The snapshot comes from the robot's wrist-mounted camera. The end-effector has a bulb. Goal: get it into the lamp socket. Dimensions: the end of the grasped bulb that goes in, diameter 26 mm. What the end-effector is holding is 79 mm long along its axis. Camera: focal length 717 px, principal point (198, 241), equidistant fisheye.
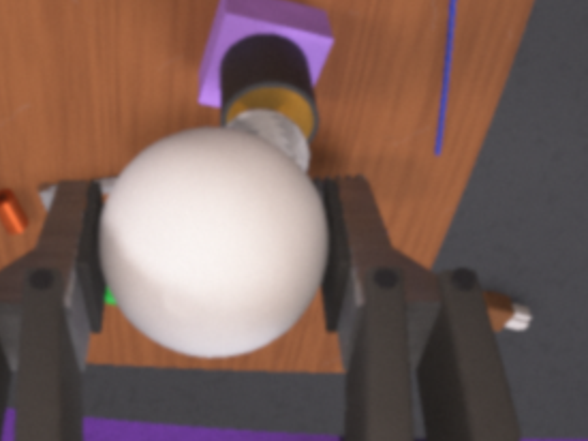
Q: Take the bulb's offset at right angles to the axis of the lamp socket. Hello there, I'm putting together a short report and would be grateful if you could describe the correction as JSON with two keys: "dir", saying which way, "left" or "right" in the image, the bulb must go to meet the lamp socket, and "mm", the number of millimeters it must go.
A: {"dir": "right", "mm": 2.5}

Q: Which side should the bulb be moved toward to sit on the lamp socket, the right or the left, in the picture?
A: right

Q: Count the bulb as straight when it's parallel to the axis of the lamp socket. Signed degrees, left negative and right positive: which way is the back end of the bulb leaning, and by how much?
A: -12°

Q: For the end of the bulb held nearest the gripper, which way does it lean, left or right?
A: left

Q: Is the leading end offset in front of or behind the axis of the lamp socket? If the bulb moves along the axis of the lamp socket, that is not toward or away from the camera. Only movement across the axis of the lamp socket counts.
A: in front

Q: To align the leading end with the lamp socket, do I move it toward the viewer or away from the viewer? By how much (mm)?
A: 9.5 mm away

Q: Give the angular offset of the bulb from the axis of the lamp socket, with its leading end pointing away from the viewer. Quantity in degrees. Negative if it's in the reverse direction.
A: 21

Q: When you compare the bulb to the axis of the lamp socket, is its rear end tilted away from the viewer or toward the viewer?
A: toward

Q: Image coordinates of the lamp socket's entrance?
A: (269, 123)

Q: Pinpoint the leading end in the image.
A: (264, 151)

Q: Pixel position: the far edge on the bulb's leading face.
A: (264, 190)

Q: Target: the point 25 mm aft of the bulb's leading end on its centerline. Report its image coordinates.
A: (244, 185)

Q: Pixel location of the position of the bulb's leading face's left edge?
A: (223, 152)

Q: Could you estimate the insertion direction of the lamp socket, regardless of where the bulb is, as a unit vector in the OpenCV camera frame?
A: [0.01, -0.73, 0.68]

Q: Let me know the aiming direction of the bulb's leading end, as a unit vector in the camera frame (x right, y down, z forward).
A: [0.27, -0.45, 0.85]

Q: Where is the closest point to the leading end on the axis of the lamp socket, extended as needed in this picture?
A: (275, 175)

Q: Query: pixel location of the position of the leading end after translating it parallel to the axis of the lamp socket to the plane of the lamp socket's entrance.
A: (259, 99)
